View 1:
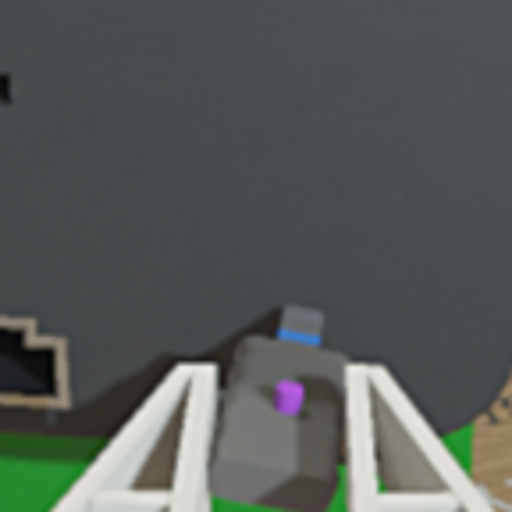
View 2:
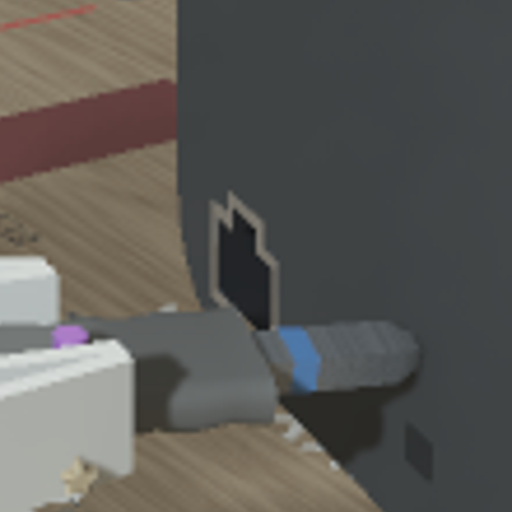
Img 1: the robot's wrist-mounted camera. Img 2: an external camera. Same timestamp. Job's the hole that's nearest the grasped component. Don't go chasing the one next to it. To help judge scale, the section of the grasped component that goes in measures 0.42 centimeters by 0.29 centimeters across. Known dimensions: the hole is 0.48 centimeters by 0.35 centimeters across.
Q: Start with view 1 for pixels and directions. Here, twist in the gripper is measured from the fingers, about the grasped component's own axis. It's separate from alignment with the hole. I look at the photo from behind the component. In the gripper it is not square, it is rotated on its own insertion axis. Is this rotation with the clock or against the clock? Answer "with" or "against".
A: with

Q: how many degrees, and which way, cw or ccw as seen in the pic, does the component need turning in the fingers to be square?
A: 11° ccw

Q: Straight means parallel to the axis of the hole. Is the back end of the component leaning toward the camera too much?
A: Yes

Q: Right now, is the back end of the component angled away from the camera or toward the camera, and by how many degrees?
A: Toward the camera, 3 degrees

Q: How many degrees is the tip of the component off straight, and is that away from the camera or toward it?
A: 3°, away from the camera

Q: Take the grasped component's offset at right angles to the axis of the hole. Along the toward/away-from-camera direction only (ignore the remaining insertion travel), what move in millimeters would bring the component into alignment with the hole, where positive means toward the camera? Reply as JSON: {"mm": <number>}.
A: {"mm": -8}

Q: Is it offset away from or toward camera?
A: Toward

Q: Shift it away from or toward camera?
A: Away

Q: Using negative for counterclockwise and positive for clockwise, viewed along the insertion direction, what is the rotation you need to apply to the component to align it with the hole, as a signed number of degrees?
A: -11°

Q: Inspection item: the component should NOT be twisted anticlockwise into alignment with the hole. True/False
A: False

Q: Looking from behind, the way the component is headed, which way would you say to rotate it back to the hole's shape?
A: Counterclockwise.

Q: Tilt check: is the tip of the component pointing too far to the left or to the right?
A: right

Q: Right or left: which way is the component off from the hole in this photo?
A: It's off to the left.

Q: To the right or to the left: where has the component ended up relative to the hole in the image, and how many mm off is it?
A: To the left, 1 mm
